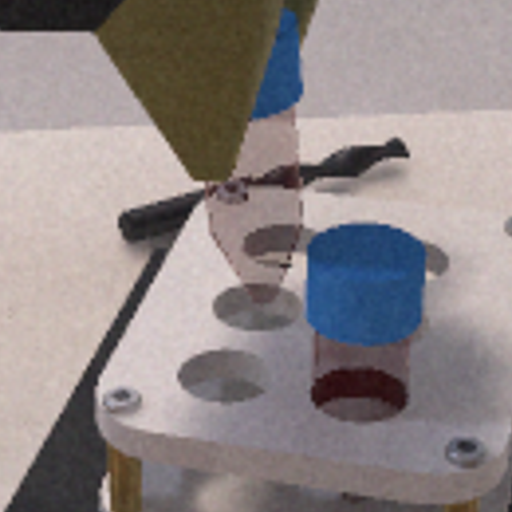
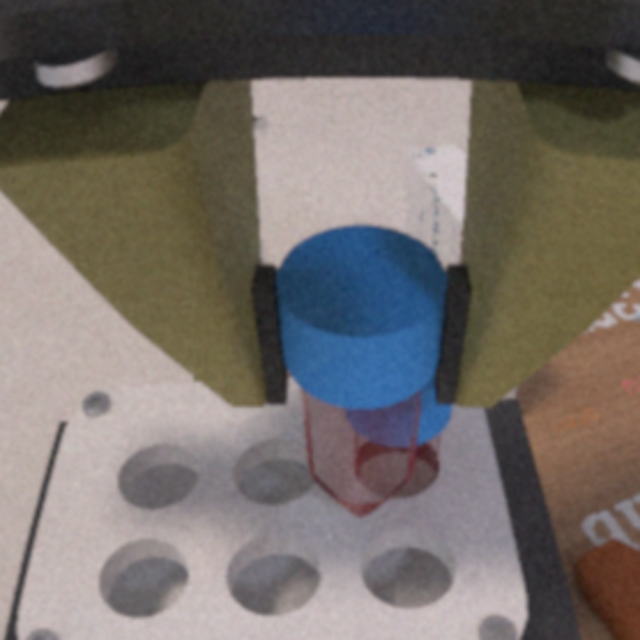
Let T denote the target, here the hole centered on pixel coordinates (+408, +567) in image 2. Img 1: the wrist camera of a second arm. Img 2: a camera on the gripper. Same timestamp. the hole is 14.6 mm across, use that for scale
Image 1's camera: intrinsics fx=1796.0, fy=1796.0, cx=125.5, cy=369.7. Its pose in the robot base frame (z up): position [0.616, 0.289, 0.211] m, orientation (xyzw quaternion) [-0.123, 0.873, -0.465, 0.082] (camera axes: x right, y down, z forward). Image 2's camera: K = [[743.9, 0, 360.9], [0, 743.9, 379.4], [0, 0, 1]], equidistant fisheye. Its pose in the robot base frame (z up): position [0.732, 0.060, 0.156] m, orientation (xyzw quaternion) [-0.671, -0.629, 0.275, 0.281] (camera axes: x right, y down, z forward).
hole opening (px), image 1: [225, 375]
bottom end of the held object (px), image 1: [264, 298]
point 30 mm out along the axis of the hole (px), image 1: [226, 200]
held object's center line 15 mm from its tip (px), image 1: [255, 210]
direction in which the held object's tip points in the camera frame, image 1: [0.13, 0.84, 0.53]
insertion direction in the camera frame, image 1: [0.03, 0.83, 0.55]
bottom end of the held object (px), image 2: [361, 507]
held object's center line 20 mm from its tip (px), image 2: [361, 423]
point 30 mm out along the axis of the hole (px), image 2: [416, 435]
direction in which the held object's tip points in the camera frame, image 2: [0.00, 0.65, 0.76]
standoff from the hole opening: 10.4 mm
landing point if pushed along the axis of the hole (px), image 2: [362, 547]
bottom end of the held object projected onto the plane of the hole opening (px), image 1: [263, 355]
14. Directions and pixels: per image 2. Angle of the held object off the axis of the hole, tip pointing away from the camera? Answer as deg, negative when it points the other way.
+5.6
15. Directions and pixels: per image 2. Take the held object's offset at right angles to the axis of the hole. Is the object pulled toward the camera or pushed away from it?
pushed
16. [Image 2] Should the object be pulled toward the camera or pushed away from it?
pulled
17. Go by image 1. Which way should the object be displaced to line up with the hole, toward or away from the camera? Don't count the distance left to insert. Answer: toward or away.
toward
